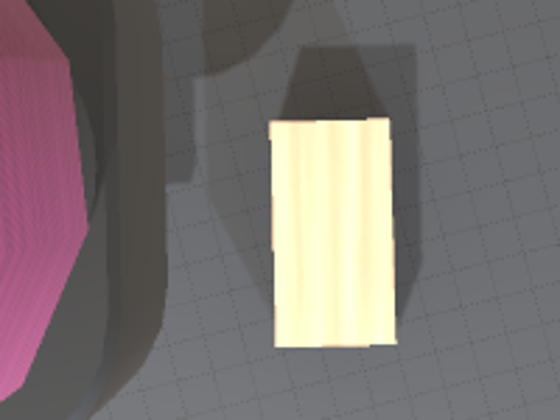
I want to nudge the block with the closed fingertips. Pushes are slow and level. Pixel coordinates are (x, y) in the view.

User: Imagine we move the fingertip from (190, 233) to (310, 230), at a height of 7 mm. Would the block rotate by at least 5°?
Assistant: No.
